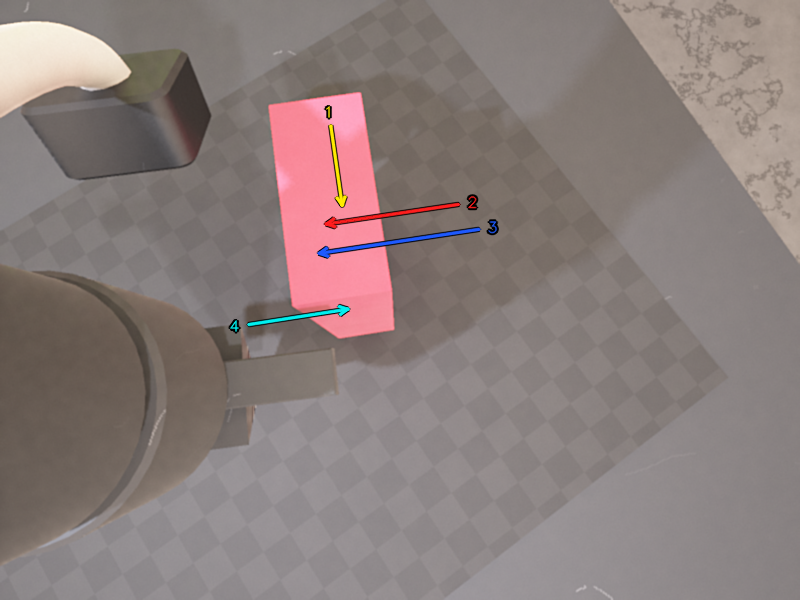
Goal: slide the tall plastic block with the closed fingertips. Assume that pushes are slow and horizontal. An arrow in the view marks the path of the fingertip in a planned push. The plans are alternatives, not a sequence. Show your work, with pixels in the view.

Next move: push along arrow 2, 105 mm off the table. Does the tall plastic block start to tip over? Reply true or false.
Center of mass: [347, 245]
Path: [458, 204] to [326, 223]
The push is 105 mm up, and the edge of the base is 16 mm past the center of mass.
Tipping takes table friction over about 0.2, and most tables have more.
Answer: true

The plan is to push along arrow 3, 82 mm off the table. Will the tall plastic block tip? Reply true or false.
Center of mass: [347, 245]
Path: [478, 229] to [319, 253]
The push is 82 mm up, and the edge of the base is 17 mm past the center of mass.
Tipping takes table friction over about 0.2, and most tables have more.
Answer: true
